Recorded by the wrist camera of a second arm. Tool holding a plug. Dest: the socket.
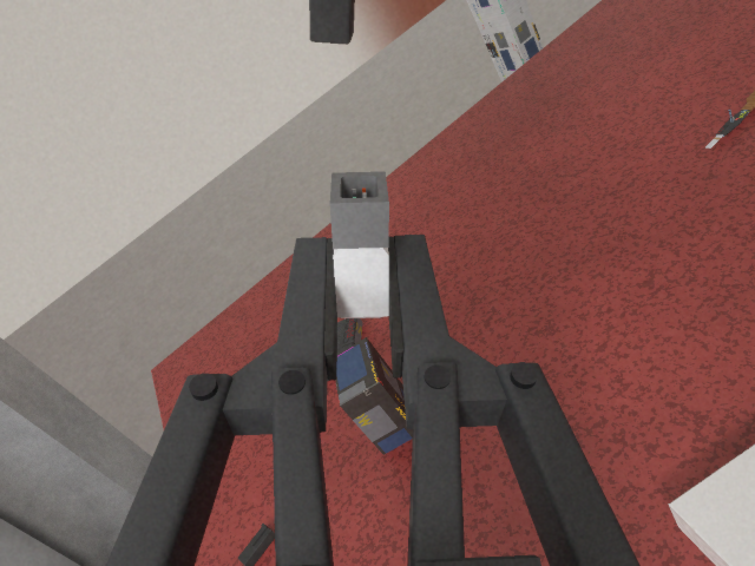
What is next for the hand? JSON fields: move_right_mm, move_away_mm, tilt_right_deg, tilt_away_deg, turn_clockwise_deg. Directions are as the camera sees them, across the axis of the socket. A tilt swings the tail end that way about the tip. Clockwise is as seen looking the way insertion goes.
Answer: {"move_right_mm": 3.6, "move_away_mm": 0.9, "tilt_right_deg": -4, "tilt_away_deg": 0, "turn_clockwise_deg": -4}
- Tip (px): (332, 37)
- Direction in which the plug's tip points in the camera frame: [-0.06, 0.80, 0.59]
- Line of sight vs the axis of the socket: 64°
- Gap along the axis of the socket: 27.4 mm
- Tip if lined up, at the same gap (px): (354, 35)
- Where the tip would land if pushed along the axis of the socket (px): (340, 189)
